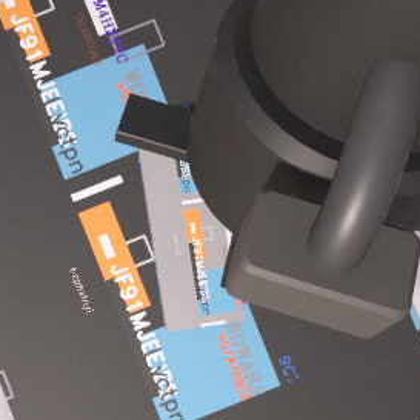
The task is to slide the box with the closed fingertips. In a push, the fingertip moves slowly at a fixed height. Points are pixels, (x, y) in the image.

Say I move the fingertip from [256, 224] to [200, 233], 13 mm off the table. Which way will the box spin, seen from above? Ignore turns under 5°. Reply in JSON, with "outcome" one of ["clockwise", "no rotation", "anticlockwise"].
{"outcome": "no rotation"}
